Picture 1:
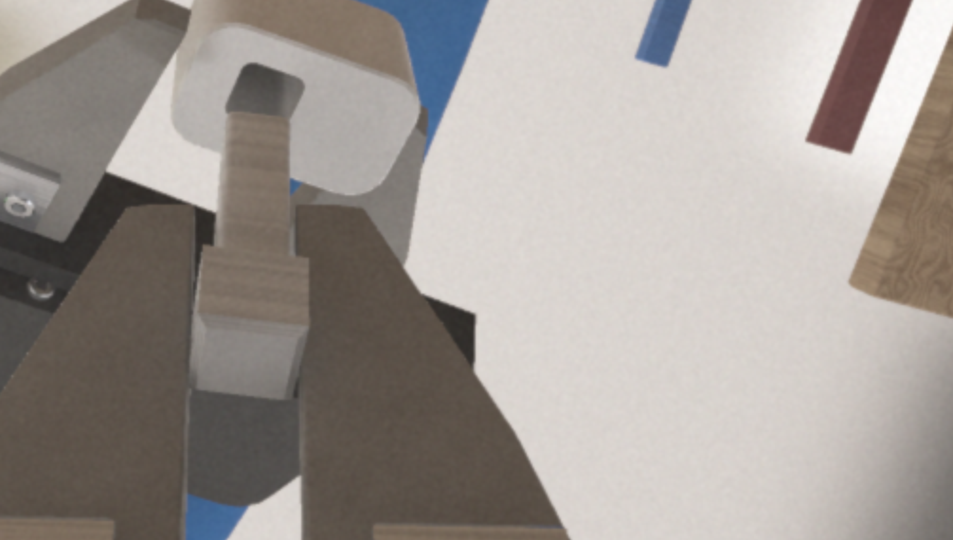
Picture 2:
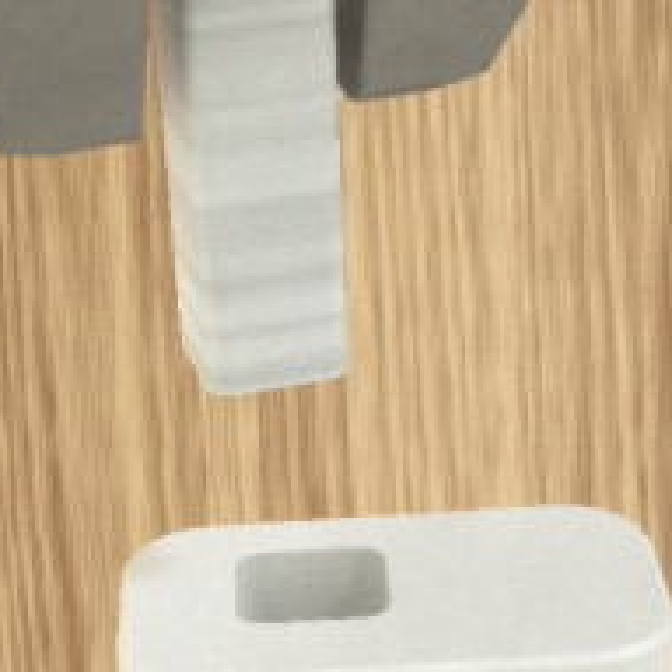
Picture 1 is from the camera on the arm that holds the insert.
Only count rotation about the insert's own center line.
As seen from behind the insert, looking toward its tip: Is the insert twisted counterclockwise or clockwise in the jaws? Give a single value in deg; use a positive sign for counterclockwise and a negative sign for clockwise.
-8
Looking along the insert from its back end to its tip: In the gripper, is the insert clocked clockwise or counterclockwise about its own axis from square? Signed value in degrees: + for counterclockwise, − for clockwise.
-8
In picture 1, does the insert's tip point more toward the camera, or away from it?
away
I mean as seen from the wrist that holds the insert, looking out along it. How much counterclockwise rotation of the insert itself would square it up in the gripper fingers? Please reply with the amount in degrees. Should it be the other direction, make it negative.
8
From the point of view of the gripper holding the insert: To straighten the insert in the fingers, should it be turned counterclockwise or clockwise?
counterclockwise
